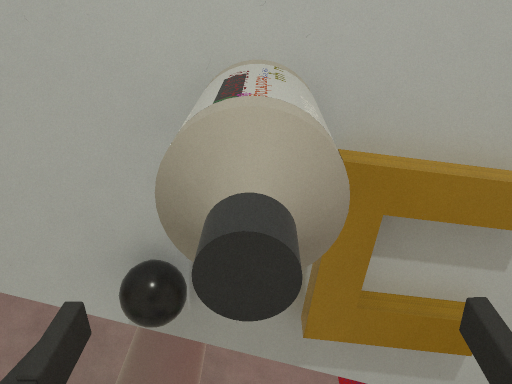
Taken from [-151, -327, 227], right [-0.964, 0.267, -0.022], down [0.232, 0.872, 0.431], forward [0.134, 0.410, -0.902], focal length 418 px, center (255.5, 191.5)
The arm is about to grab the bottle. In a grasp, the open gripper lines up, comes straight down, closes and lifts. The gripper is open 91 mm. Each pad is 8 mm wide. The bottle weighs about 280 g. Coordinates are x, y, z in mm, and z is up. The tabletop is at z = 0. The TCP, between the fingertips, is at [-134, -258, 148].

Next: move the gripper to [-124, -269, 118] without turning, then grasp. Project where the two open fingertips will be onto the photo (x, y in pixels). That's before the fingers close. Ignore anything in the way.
[79, 226] and [381, 221]

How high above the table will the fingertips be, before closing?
118 mm

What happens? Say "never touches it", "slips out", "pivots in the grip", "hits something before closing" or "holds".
holds

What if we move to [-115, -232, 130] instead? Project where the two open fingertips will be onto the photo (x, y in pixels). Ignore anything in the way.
[88, 348] and [376, 346]

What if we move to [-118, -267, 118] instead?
[65, 234] and [362, 229]
